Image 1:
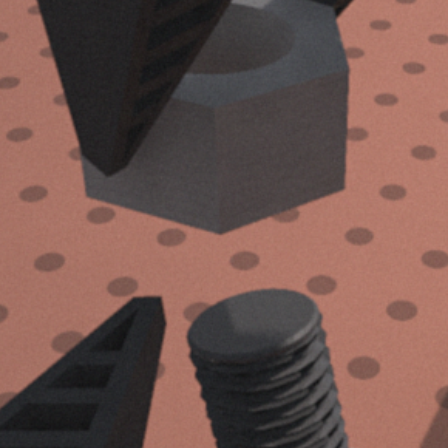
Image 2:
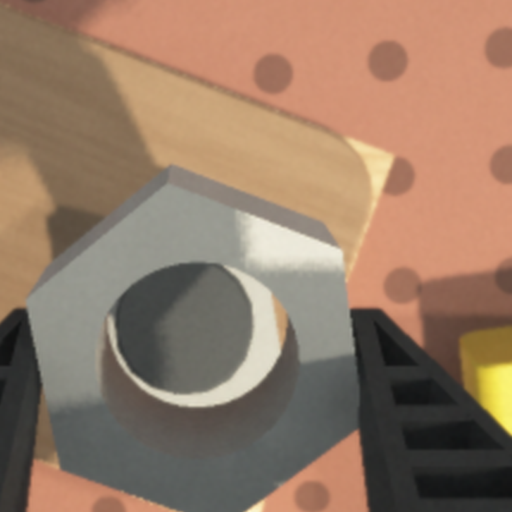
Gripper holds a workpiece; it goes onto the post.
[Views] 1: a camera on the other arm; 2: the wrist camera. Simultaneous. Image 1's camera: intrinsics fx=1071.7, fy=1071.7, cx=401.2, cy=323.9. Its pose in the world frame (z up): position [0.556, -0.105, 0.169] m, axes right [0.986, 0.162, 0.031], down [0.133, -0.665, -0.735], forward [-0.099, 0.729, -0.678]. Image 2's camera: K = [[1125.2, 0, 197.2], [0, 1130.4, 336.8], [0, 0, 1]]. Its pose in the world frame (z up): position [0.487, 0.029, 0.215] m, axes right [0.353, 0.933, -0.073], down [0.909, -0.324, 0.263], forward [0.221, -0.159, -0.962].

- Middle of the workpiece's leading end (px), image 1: (216, 157)
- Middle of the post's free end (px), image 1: (251, 319)
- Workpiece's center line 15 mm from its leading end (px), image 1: (211, 51)
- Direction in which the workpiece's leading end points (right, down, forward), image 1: [-0.07, 0.77, 0.63]
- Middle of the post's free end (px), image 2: (184, 324)
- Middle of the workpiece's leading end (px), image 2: (197, 321)
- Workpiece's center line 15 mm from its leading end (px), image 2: (197, 357)
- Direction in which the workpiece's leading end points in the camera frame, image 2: [0.00, -0.26, 0.97]
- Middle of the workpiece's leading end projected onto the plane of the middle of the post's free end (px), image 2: (192, 323)
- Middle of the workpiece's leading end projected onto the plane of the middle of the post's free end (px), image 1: (255, 315)
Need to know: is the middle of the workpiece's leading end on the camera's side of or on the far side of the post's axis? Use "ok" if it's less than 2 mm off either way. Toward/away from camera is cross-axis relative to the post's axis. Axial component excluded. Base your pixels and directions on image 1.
ok
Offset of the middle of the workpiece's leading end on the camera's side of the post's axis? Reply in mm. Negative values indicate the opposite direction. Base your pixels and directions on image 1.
-0.9
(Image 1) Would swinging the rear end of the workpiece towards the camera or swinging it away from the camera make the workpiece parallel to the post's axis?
Away
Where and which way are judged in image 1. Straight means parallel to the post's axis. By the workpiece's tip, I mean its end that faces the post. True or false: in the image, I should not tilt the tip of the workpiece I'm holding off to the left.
True
